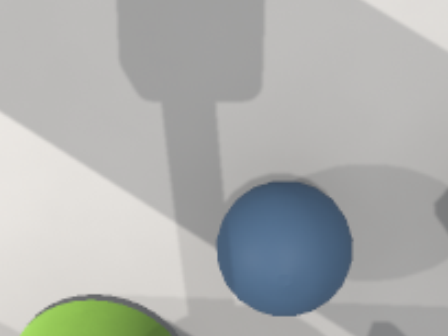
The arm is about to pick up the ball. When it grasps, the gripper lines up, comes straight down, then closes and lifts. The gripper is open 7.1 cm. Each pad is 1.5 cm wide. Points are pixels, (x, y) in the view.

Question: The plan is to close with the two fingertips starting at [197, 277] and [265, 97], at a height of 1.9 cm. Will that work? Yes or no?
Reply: No
